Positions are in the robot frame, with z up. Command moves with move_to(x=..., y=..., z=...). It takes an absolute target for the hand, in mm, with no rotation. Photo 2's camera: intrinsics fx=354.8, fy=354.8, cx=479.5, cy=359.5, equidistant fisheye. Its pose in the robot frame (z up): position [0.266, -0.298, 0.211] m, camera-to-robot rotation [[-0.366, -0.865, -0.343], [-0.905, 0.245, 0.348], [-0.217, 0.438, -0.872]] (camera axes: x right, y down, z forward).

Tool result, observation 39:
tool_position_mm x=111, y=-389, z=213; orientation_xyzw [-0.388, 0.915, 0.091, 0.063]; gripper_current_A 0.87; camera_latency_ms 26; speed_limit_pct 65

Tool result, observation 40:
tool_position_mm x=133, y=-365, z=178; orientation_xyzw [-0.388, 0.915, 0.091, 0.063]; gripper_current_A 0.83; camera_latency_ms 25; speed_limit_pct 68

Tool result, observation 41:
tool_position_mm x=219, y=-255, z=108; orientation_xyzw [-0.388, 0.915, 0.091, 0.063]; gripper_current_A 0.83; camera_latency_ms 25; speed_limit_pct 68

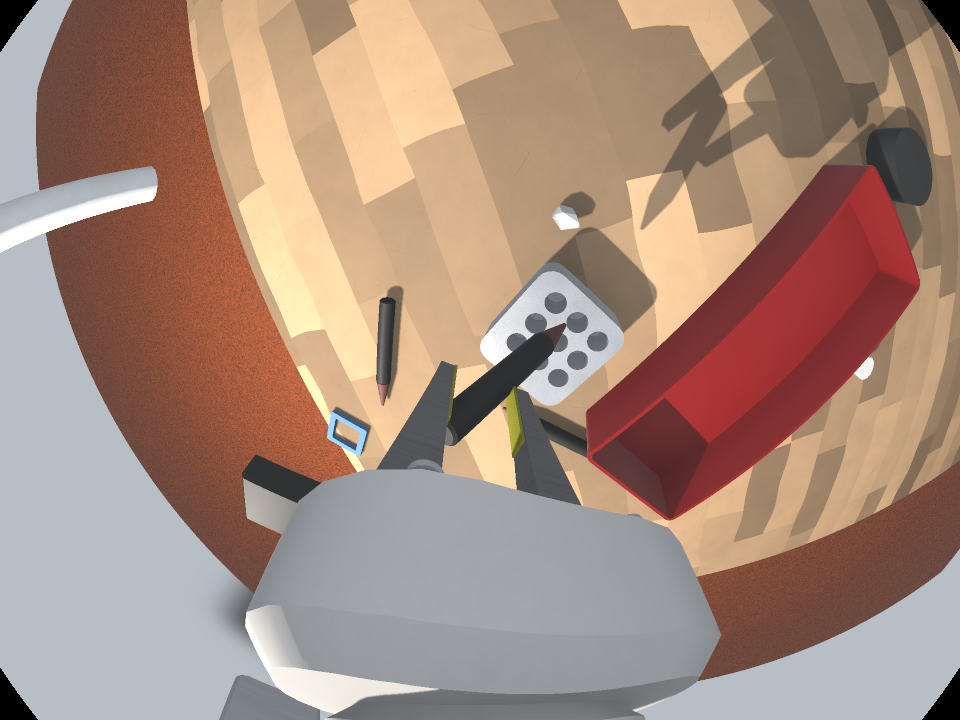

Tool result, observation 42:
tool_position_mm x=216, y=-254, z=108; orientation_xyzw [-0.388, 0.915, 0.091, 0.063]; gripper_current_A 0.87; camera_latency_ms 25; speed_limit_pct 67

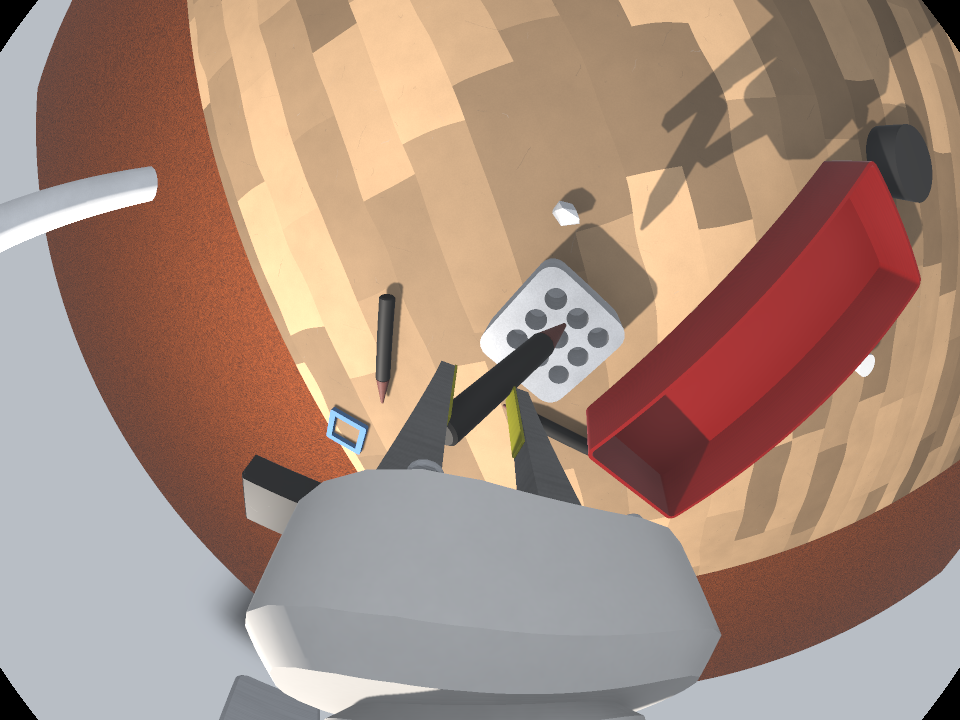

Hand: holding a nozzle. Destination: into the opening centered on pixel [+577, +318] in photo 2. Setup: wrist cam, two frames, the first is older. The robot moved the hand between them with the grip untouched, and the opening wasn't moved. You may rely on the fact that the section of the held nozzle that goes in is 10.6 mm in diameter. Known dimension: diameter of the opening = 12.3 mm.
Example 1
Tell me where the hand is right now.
x=216, y=-254, z=108
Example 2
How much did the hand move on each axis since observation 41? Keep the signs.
x=-3, y=1, z=0
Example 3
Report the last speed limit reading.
67%
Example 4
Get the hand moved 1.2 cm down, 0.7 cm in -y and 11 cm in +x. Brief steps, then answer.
Now at x=216, y=-254, z=108
Move by x=110, y=-7, z=-12
x: 216 + 110 = 326
y: -254 - 7 = -261
z: 108 - 12 = 96
Answer: move_to(x=326, y=-261, z=96)
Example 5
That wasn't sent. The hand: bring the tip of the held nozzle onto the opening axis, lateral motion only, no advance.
move_to(x=208, y=-259, z=108)
